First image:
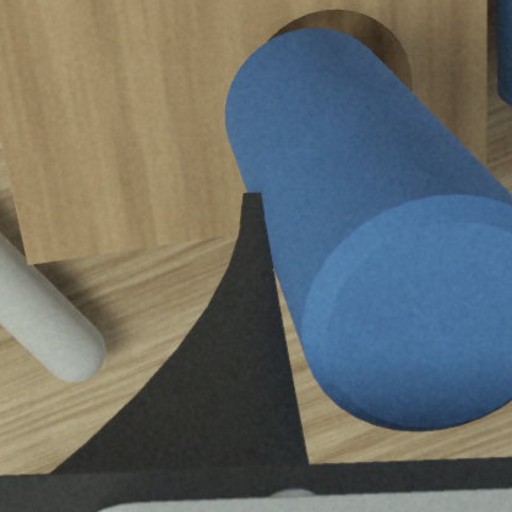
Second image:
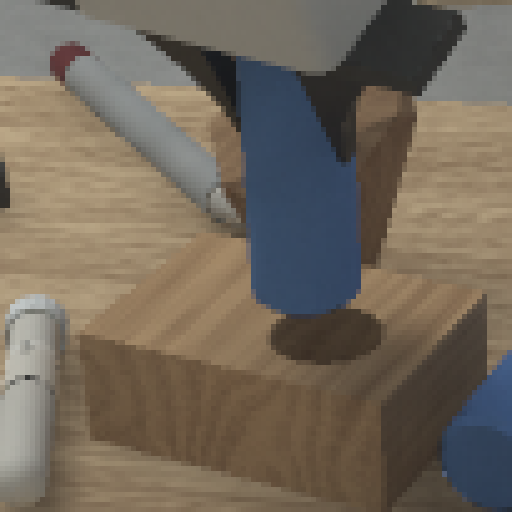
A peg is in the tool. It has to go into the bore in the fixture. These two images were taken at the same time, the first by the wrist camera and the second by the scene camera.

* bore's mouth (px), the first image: [328, 93]
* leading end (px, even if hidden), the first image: [306, 108]
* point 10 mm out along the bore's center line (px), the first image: [341, 111]
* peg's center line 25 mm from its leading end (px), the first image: [338, 160]
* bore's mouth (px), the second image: [326, 334]
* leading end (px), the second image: [307, 293]
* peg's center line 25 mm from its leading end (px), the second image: [302, 202]
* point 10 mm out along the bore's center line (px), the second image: [324, 298]
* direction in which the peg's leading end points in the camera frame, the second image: [0.00, 0.87, 0.48]
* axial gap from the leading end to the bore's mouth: 9.5 mm
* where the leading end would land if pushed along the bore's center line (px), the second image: [309, 327]
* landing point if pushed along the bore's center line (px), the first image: [295, 91]
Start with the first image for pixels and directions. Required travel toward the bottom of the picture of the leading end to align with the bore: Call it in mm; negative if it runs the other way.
0.4
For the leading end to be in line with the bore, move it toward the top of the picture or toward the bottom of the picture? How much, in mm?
0.4 mm down
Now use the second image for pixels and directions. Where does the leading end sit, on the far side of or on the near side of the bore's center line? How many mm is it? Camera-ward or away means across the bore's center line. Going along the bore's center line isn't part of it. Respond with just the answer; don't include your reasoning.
3.9 mm to the far side
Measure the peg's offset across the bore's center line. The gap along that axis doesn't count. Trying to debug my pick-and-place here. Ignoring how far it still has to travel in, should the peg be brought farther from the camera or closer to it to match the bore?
Closer
